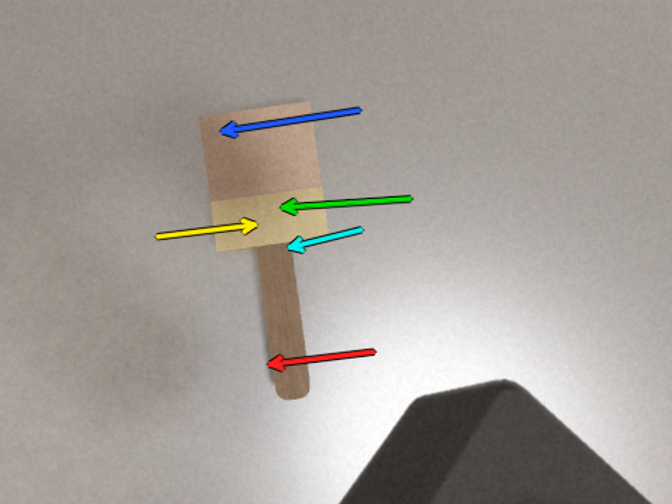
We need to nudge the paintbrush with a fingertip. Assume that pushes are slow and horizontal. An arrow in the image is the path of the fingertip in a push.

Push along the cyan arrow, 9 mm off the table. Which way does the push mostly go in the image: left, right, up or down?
left

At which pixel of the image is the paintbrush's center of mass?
[271, 224]

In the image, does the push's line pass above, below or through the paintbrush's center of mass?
Below it

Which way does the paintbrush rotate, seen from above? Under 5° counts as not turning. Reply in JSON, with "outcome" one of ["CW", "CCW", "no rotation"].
{"outcome": "CW"}
